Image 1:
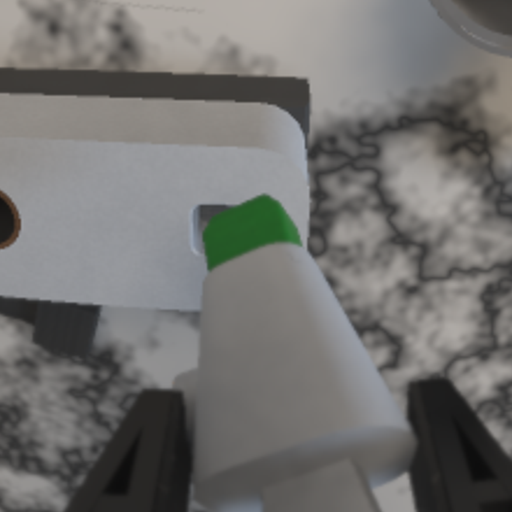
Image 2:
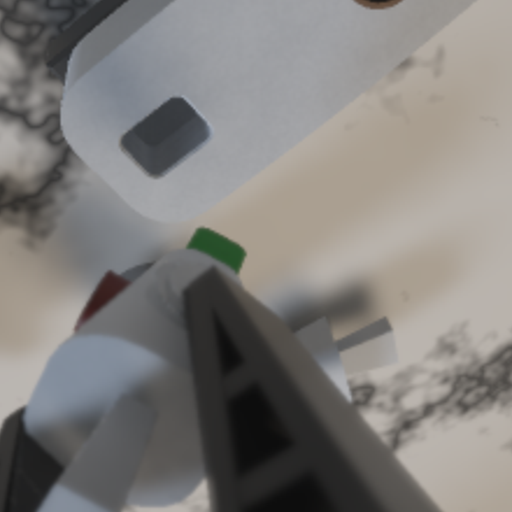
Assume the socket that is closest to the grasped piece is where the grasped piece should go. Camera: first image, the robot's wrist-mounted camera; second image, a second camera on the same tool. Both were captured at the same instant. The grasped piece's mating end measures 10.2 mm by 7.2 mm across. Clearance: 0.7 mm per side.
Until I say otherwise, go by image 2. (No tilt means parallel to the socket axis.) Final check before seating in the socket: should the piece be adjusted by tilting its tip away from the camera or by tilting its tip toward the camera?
It should be adjusted by tilting its tip 9.8° toward the camera.
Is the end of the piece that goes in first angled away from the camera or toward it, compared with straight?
away
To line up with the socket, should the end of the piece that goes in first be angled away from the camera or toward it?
toward
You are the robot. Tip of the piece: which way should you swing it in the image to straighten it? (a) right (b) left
b
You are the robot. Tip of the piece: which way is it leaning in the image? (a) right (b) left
a
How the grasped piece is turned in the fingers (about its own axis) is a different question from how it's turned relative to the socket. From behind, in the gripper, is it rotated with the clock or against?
against
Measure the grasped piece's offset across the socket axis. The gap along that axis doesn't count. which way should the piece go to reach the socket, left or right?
left
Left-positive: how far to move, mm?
3.2 mm
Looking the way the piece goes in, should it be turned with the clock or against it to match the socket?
With it
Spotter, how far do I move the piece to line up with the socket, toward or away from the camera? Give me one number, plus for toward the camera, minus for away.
+11.1 mm
